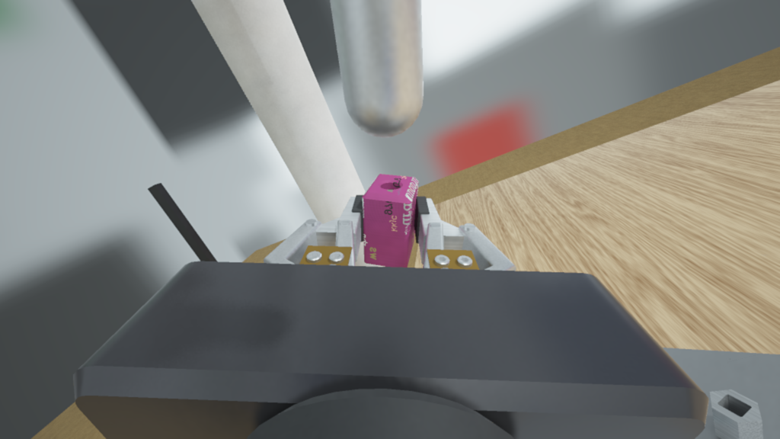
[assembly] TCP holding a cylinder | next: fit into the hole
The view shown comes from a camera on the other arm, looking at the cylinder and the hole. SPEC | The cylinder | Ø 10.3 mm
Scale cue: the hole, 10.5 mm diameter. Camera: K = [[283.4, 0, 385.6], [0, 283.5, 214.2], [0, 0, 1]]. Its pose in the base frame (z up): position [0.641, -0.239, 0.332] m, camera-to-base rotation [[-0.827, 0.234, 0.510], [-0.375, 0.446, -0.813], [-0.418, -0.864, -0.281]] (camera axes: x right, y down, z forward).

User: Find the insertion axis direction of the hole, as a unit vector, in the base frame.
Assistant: [0.47, 0.00, -0.88]
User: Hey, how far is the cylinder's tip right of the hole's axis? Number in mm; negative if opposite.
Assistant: -1.0
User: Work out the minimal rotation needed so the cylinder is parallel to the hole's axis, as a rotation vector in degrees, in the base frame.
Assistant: [1, -6, 0]
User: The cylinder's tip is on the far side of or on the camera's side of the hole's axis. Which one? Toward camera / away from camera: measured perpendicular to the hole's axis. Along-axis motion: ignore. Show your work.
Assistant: Tip at [387, 135], hole at [390, 184]
Gap along the axis ≈ 47.9 mm
Pushed straight in, it lands at [383, 354]
Its miss has a component of 142.7 px towards the camera
Scale that way ≈ 1.5 px/mm
Offset = 142.7 / 1.5 = 95.1 mm
So: camera's side
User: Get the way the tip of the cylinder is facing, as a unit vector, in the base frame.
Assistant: [0.37, -0.02, -0.93]
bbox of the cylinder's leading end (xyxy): [379, 134, 394, 137]
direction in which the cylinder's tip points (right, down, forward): [0.09, 0.88, 0.46]
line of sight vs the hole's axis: 67°
